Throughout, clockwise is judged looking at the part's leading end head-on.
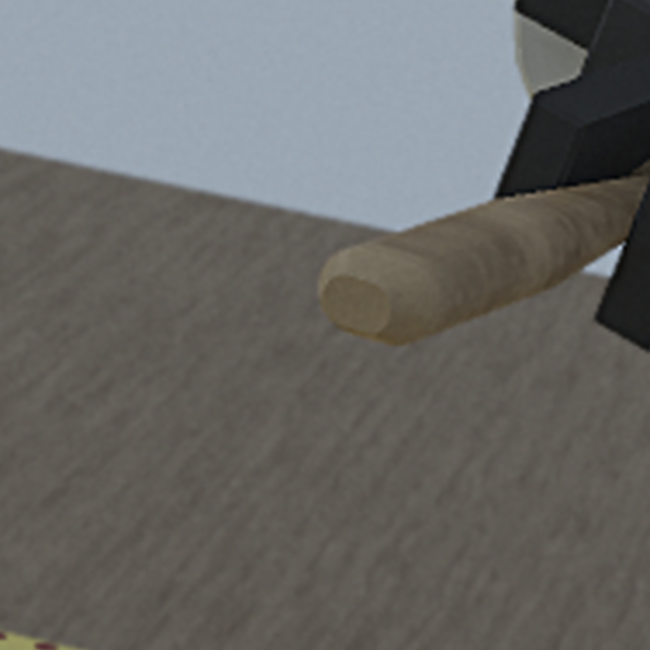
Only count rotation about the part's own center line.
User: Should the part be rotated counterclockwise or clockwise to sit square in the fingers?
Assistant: Clockwise

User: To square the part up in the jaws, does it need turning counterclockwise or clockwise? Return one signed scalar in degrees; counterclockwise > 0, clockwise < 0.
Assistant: -14
